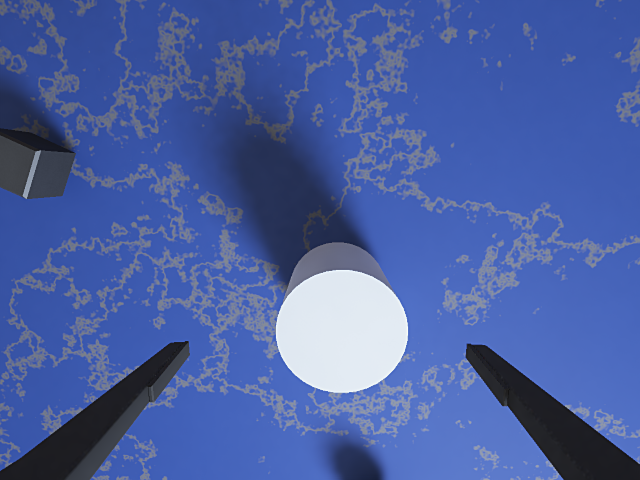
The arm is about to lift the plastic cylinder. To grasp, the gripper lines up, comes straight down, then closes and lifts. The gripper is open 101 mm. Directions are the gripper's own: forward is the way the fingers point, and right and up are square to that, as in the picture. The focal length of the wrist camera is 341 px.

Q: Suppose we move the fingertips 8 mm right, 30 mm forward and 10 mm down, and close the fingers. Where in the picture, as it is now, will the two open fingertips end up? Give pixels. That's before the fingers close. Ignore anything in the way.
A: (235, 336) and (455, 337)

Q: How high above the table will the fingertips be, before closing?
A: 73 mm

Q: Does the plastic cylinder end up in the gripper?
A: No

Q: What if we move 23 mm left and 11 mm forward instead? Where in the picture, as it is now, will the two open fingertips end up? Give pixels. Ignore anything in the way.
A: (144, 334) and (397, 335)

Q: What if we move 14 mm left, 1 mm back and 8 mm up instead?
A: (147, 327) and (428, 329)
